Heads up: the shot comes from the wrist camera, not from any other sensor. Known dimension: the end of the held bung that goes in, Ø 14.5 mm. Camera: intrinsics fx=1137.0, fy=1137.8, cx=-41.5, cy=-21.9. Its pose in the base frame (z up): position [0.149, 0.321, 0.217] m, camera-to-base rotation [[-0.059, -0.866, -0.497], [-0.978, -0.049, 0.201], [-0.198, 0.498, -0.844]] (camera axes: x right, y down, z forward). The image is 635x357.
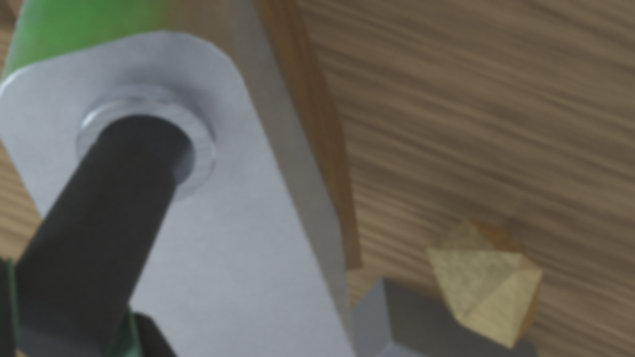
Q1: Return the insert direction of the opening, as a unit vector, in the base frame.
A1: [0.00, 0.00, -1.00]

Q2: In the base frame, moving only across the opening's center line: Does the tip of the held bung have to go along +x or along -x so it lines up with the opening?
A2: -x

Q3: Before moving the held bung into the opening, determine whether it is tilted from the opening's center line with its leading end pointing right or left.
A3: right

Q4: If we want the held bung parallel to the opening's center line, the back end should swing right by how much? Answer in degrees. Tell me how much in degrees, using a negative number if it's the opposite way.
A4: 17

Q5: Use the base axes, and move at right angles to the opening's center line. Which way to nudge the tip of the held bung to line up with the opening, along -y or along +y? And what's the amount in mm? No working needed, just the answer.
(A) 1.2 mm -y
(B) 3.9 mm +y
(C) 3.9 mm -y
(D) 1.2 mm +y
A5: A

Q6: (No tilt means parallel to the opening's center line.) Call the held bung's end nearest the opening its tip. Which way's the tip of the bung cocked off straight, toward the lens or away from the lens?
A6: Toward

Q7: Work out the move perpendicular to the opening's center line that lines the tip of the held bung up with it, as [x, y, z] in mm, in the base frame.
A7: [-7.1, -1.2, 0.0]

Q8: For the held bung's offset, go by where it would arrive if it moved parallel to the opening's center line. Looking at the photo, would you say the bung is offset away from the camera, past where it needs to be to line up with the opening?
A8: No
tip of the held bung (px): (131, 171)
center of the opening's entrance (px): (144, 155)
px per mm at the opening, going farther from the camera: 5.2
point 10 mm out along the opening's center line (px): (140, 199)
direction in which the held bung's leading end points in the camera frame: [0.48, -0.62, 0.62]
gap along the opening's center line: 12.7 mm
